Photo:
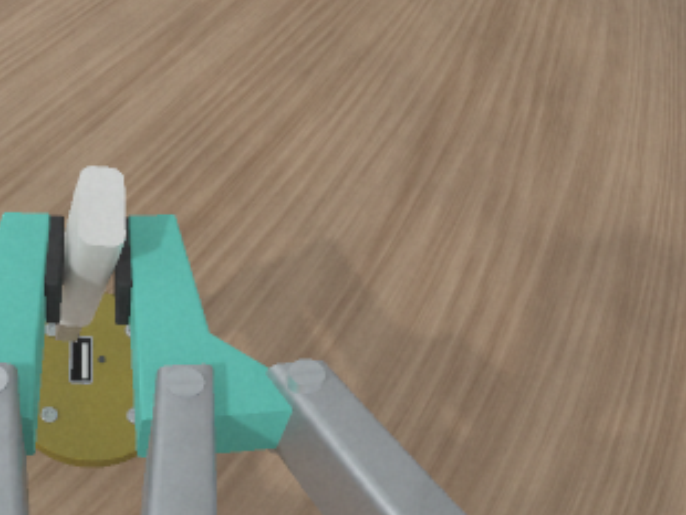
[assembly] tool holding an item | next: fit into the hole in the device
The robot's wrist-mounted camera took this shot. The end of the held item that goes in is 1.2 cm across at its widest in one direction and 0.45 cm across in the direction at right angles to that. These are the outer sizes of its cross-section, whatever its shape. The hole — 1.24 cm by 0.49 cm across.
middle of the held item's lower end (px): [66, 314]
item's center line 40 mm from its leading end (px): [97, 219]
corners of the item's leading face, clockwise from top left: [56, 288], [78, 290], [76, 342], [54, 340]
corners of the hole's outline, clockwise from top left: [72, 337], [91, 337], [90, 381], [71, 381]
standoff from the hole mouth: 37.2 mm
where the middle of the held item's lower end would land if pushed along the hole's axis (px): [70, 365]
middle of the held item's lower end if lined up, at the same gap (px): [80, 307]
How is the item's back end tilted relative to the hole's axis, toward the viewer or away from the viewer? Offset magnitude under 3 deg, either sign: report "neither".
neither
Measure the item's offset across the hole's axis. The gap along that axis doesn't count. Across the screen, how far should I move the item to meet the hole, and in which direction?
2.9 mm to the right
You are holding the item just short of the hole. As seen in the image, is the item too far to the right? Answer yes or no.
No
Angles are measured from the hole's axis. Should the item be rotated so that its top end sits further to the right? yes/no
no
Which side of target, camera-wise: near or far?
Near.
